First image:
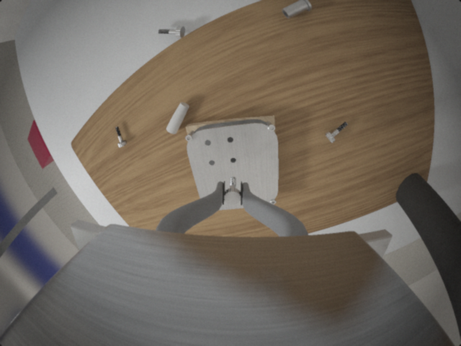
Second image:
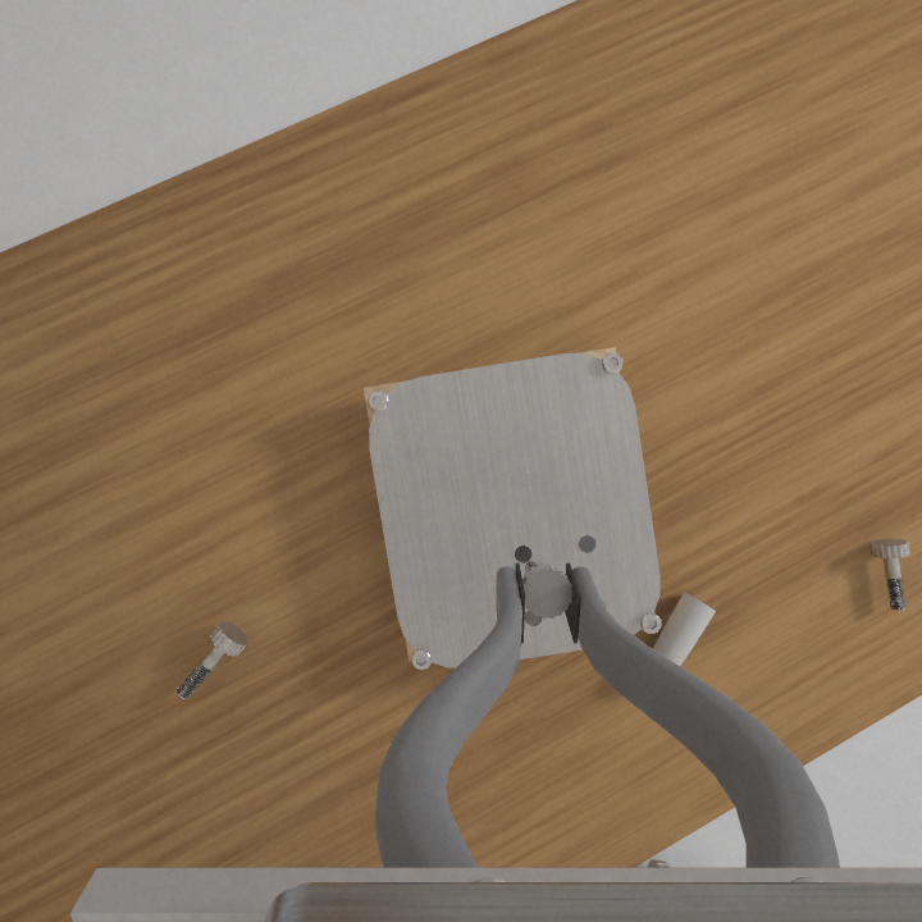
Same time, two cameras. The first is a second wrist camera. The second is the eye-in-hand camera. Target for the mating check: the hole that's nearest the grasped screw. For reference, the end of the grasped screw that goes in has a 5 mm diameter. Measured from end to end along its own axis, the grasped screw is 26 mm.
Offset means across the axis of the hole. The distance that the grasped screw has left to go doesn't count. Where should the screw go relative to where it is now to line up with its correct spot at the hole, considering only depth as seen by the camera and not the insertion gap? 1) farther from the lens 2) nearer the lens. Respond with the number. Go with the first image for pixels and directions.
2
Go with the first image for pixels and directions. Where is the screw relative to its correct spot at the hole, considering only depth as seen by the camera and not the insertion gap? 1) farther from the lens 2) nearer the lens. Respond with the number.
1
